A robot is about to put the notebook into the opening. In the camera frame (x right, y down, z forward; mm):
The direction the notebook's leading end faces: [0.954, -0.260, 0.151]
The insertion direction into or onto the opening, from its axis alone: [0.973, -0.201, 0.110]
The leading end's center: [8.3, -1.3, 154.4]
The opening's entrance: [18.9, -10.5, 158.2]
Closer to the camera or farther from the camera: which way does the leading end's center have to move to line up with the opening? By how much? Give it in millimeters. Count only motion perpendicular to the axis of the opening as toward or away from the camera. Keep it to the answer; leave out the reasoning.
farther, 2.5 mm

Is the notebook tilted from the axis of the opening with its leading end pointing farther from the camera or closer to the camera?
farther

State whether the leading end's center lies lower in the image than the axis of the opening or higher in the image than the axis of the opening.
lower

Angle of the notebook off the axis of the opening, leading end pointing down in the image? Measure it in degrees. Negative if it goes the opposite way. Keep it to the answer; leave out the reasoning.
-3
